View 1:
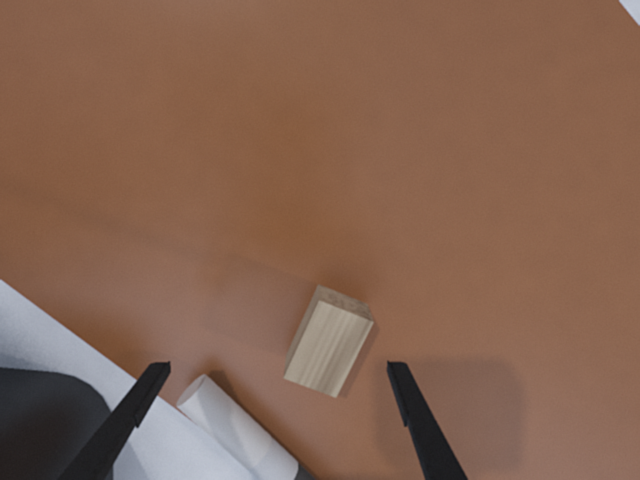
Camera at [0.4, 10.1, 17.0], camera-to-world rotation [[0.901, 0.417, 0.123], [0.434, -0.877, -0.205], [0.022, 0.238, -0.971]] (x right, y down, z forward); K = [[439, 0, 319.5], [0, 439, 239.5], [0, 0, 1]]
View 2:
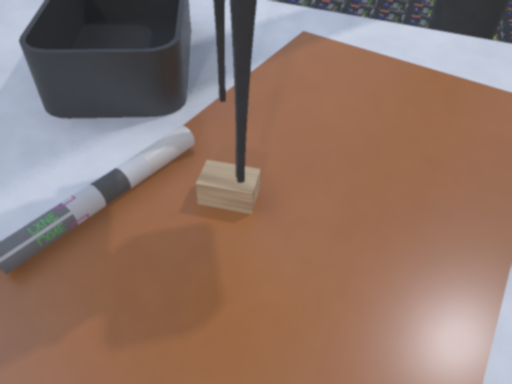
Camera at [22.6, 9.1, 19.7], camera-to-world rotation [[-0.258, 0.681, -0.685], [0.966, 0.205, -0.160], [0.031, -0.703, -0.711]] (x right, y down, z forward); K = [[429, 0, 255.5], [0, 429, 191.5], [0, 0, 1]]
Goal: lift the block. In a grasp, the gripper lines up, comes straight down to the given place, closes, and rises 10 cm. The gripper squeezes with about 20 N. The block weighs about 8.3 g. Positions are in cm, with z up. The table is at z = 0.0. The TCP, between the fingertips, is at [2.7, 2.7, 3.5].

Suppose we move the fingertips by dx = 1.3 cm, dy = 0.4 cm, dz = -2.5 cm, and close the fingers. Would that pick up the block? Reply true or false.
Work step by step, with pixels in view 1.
Open fingertips: [226, 336] and [410, 336]
Their height above the table: 1.0 cm
Way in: clear.
The fingers overlap it by 0.8 cm from their tips.
Width at the pads: 2.4 cm
Once gripped, the pads press on it about 20° from head-on.
Weight: about 8.3 g
Center of mass: [327, 339], 0.2 cm horizontally from the middle of where it's gripped
The pads can hold that.
Answer: true

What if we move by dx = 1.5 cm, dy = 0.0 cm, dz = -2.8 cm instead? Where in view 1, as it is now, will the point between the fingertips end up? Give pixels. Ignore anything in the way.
[316, 343]

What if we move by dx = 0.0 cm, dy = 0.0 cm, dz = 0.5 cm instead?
[278, 374]

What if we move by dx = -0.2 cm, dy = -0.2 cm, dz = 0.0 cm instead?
[271, 368]
